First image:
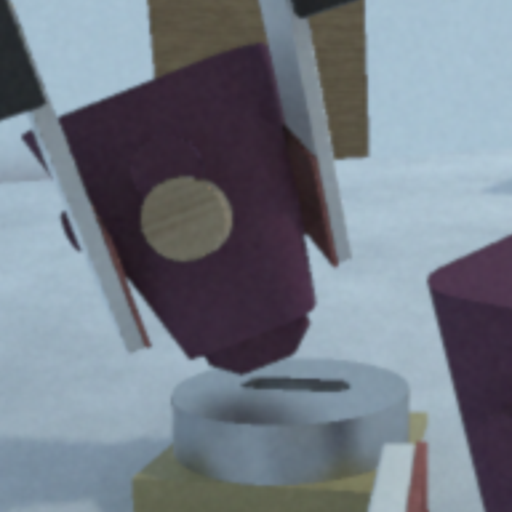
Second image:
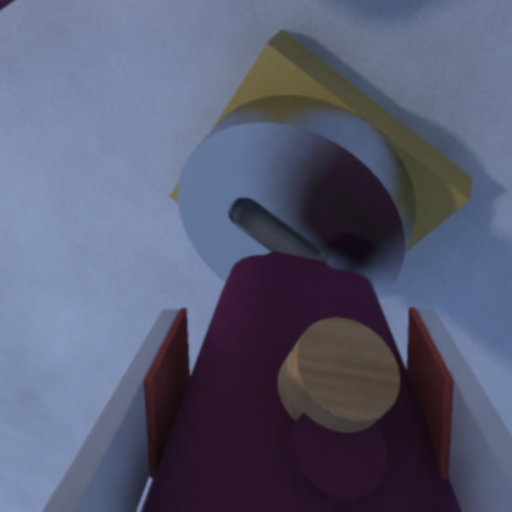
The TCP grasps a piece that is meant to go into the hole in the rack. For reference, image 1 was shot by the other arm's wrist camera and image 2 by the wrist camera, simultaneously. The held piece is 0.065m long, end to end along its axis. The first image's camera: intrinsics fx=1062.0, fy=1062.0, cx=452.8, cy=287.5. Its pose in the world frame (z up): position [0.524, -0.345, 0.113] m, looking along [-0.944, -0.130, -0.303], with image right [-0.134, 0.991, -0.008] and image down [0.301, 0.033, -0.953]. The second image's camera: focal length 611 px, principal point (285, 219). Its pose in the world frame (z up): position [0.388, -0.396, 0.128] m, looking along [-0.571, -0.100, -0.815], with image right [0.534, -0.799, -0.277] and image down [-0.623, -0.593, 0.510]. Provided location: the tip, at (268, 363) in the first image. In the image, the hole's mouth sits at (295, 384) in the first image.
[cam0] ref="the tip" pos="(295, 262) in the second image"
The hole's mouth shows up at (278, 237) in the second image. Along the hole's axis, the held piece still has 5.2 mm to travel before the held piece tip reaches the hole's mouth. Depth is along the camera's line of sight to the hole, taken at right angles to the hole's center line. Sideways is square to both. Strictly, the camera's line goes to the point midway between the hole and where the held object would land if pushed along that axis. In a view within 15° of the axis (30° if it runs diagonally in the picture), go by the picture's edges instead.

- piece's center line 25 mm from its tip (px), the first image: (224, 261)
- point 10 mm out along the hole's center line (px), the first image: (295, 341)
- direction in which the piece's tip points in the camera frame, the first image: [0.37, 0.92, 0.14]
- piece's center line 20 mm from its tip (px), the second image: (296, 344)
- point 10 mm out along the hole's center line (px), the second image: (261, 266)
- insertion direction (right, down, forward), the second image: [0.34, -0.58, 0.74]
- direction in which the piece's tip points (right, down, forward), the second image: [0.01, -0.75, 0.66]
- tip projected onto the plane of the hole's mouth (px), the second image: (303, 247)
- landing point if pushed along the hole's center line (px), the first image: (269, 385)
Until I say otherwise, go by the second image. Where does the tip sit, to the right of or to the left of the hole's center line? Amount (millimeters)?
5.9 mm right
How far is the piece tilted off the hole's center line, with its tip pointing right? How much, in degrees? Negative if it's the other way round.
-22
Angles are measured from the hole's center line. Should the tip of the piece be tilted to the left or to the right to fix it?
The tip should be tilted to the right.
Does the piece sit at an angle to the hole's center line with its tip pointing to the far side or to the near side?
near side
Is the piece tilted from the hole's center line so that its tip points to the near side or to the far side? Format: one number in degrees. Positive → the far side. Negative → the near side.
-4
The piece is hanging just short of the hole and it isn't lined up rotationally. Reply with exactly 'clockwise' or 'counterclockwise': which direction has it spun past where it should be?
counterclockwise
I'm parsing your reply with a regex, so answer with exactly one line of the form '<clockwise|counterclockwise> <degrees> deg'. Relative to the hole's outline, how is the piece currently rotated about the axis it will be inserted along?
counterclockwise 12 deg
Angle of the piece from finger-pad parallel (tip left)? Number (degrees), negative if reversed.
0
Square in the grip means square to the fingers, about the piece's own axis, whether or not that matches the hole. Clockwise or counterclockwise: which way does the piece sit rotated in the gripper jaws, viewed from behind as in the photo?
Clockwise
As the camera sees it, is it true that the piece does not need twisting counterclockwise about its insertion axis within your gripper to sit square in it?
No
